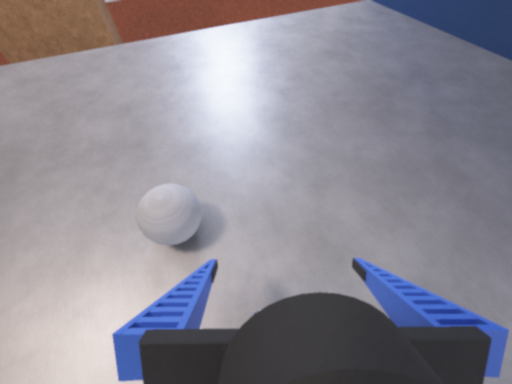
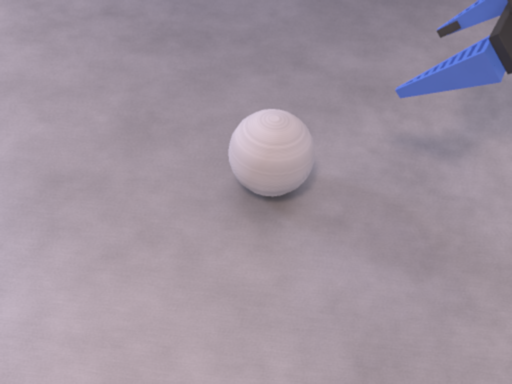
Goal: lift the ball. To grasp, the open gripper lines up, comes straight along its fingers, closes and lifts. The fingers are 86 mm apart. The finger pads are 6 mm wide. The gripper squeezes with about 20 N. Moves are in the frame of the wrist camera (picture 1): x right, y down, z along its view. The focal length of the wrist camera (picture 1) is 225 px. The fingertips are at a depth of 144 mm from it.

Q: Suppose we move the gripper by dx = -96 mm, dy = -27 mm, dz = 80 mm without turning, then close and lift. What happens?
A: It's held firmly, and lifts cleanly.

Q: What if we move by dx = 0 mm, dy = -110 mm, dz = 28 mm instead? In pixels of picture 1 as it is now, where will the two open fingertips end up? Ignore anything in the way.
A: [224, 108] and [336, 107]

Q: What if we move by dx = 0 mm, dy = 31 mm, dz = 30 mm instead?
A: [224, 291] and [335, 290]

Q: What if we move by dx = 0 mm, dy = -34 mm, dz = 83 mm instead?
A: [231, 203] and [316, 203]

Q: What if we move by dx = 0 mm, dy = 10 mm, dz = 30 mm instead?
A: [224, 264] and [335, 263]

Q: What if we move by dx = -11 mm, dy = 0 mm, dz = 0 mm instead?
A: [200, 263] and [334, 262]

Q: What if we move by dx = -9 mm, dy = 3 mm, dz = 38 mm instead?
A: [215, 252] and [321, 251]
